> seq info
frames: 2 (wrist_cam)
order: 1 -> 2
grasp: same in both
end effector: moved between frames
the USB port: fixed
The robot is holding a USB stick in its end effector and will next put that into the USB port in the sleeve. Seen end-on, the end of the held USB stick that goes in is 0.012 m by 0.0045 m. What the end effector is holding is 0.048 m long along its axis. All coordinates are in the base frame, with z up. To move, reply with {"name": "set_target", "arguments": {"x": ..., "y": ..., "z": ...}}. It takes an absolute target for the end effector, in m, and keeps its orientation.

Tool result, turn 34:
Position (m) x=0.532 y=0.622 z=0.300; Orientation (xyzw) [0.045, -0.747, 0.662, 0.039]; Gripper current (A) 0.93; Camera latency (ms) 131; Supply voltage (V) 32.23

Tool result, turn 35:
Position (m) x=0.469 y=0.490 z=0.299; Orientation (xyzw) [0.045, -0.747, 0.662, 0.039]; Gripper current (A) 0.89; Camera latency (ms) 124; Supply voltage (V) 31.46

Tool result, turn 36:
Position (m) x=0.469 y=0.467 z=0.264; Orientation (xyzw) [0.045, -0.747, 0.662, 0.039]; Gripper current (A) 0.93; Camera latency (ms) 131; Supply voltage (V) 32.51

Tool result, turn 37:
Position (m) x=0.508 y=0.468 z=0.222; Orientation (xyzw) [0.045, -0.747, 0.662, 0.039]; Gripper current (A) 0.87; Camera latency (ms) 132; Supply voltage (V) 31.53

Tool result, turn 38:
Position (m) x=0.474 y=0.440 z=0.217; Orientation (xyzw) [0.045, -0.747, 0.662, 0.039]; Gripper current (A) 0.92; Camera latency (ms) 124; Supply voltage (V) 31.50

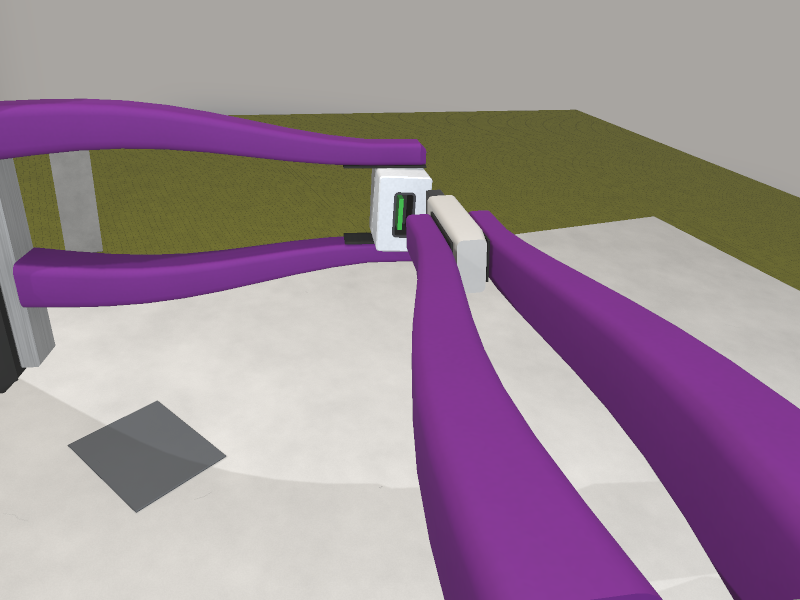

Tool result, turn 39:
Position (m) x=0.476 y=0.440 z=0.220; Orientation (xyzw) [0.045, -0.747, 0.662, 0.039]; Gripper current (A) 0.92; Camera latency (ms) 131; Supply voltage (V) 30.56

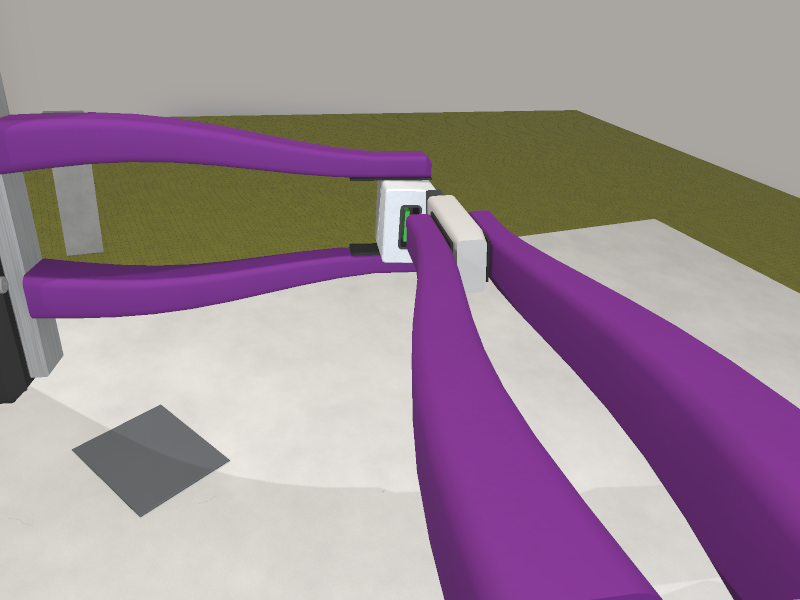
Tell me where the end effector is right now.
x=0.476 y=0.440 z=0.220
